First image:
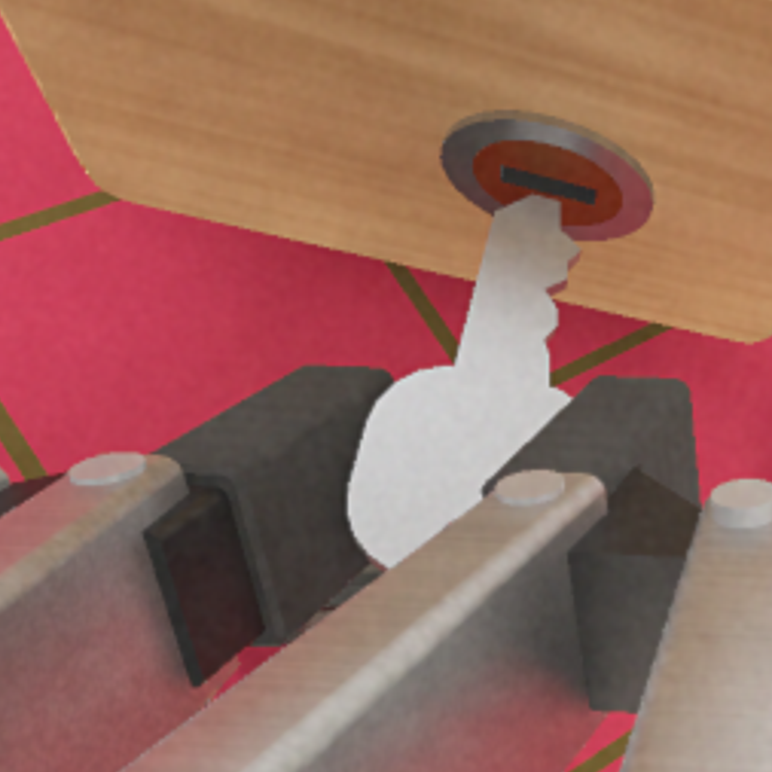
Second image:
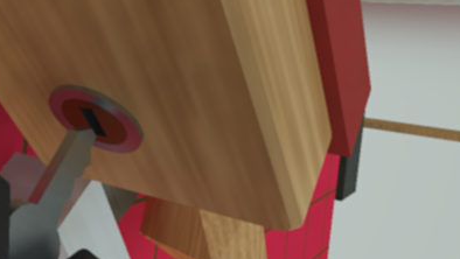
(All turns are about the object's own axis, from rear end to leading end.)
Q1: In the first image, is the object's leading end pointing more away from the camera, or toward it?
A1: away
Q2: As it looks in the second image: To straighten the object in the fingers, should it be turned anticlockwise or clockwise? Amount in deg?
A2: anticlockwise, 25°
